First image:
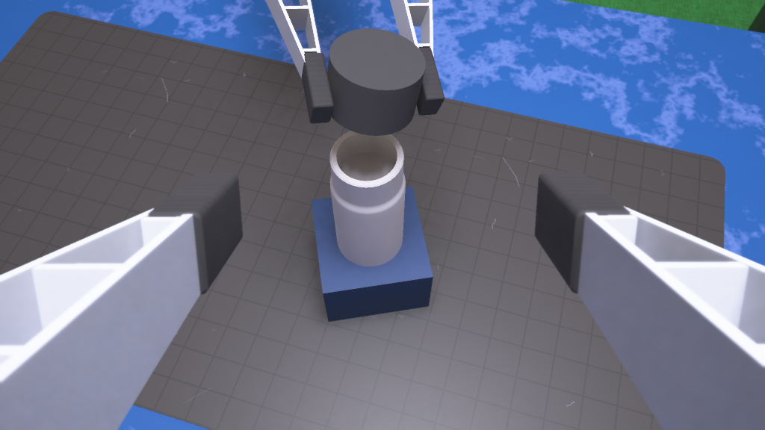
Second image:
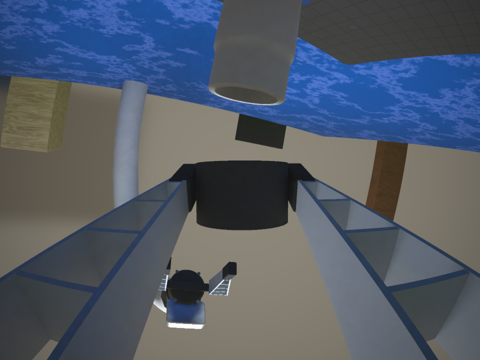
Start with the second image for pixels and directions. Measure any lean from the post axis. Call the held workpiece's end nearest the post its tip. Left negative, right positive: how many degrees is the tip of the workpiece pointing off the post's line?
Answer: -9.9°
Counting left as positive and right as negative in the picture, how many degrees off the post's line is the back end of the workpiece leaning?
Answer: -9.9°
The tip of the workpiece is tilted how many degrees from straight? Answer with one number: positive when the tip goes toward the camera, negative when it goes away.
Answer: -5.3°
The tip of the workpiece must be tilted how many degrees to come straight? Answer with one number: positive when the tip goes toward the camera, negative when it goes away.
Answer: +5.3°
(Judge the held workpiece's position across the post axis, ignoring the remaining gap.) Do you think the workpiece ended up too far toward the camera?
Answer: Yes
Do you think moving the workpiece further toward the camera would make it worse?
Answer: Yes
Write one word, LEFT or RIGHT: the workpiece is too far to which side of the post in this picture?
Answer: RIGHT
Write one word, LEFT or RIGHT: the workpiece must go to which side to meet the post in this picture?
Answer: LEFT
